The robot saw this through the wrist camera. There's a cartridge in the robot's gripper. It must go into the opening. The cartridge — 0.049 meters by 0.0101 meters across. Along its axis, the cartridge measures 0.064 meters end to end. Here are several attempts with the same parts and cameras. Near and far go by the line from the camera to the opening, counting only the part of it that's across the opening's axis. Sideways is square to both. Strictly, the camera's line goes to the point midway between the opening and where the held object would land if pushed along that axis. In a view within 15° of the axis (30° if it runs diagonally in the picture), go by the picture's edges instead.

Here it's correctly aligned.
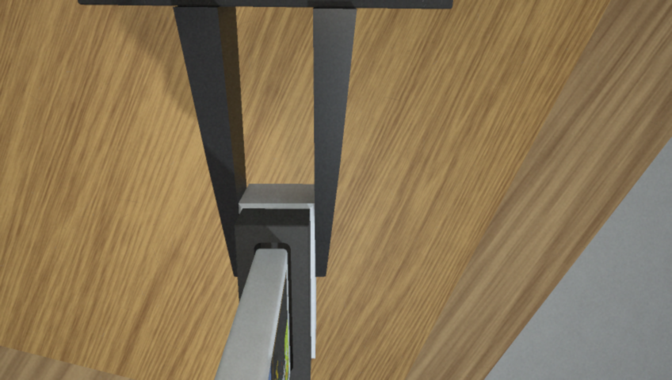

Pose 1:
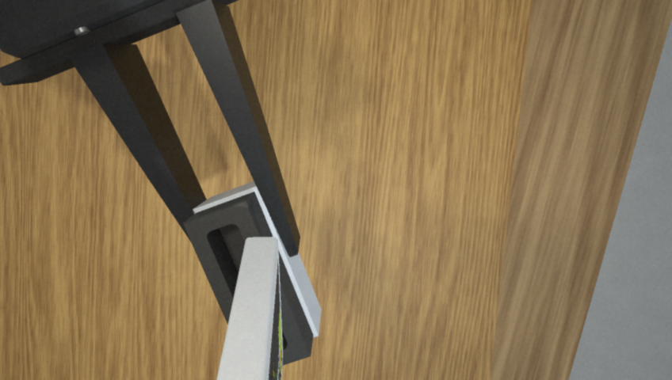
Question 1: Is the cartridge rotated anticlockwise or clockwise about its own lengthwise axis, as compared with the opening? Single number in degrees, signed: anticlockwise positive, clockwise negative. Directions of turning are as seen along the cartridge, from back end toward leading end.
-20.9
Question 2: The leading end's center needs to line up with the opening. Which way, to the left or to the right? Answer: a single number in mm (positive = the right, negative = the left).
-6.6
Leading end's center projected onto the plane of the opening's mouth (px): (270, 286)

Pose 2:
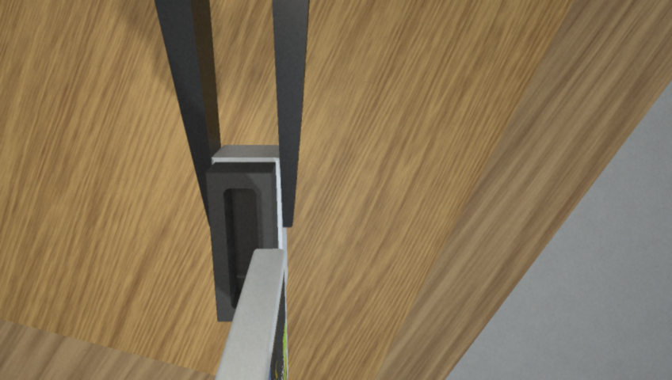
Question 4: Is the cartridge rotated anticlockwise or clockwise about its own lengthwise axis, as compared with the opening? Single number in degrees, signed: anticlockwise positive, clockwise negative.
0.0
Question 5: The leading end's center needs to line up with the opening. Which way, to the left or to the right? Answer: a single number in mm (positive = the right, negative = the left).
-15.8
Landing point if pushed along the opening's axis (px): (278, 276)

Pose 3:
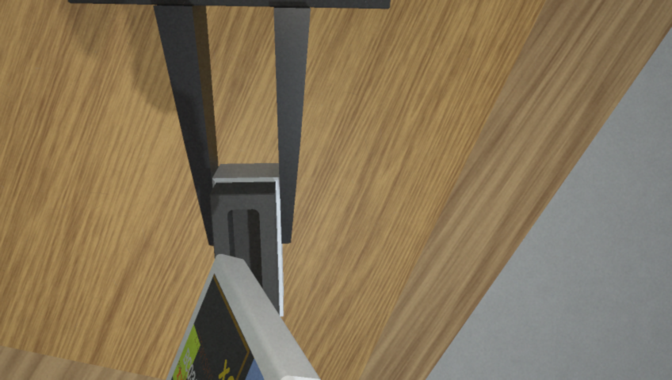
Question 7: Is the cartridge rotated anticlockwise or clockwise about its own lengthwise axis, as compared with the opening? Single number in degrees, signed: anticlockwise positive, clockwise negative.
-25.1
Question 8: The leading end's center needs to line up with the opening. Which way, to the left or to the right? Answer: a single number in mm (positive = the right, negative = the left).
10.2
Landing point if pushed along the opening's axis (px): (217, 277)

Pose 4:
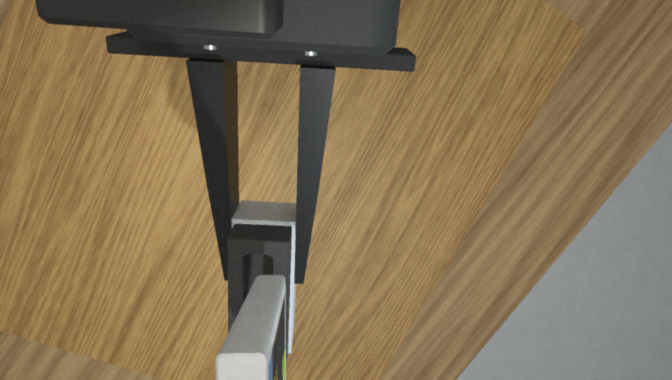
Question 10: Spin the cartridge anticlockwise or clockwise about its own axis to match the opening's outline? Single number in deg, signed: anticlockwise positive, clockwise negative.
-2.9
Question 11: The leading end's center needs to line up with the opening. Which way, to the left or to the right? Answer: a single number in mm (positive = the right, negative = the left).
-7.5
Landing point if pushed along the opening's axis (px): (279, 300)

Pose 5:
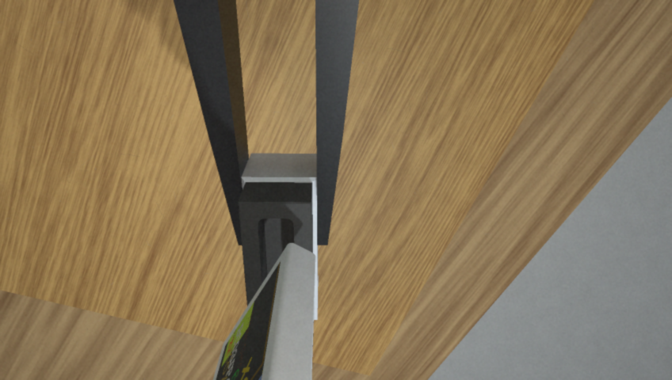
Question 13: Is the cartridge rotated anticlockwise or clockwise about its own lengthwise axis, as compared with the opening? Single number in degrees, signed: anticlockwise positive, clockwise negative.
-30.6
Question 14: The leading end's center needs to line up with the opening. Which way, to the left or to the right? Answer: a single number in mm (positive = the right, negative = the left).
2.6
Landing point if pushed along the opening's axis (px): (271, 280)

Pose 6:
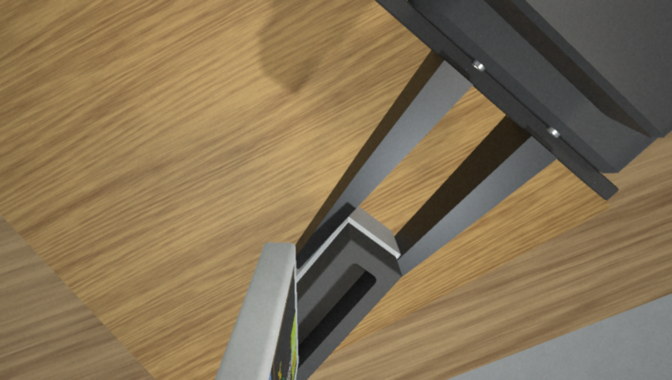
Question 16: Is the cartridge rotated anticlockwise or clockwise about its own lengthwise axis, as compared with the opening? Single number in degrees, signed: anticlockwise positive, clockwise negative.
37.6
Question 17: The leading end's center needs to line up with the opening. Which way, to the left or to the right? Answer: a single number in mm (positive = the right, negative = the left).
14.6
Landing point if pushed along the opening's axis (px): (285, 288)

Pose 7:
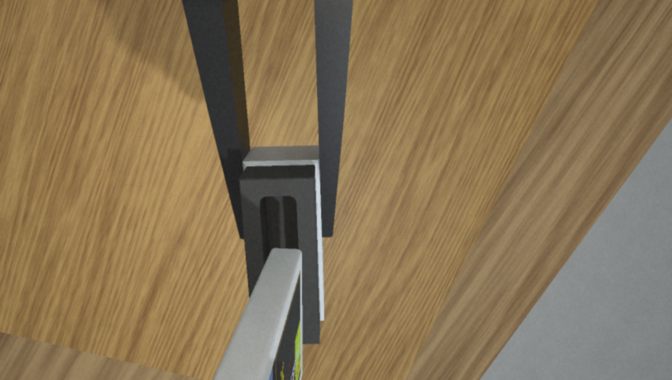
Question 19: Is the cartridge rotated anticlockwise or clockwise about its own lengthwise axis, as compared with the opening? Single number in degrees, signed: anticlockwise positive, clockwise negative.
-2.1
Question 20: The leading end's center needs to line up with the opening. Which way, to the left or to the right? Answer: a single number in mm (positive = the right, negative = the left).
-4.4
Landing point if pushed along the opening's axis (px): (288, 304)
